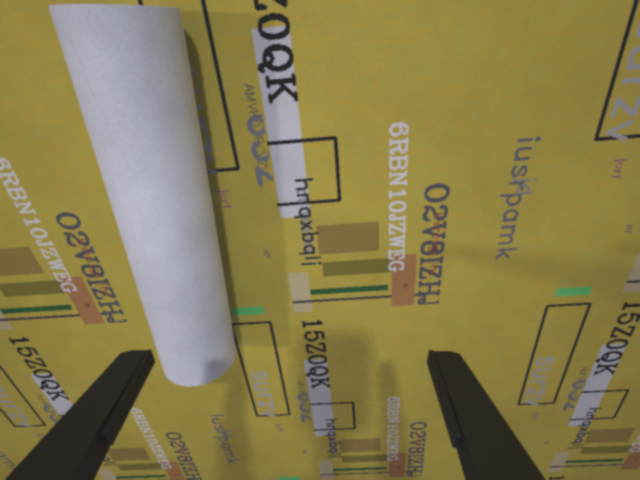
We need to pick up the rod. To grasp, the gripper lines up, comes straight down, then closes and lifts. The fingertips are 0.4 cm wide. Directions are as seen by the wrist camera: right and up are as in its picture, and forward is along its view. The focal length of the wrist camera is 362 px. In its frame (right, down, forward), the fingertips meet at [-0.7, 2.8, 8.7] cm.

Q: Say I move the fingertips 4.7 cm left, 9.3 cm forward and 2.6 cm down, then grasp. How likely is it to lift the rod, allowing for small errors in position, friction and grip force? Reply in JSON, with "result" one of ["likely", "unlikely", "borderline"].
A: {"result": "likely"}

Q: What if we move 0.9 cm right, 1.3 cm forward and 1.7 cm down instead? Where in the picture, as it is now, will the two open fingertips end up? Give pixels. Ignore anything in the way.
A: [208, 401] and [446, 402]

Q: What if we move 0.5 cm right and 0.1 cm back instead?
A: [172, 356] and [449, 357]

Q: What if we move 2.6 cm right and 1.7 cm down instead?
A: [263, 424] and [537, 425]

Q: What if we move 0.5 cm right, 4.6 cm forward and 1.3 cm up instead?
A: [225, 280] and [405, 280]
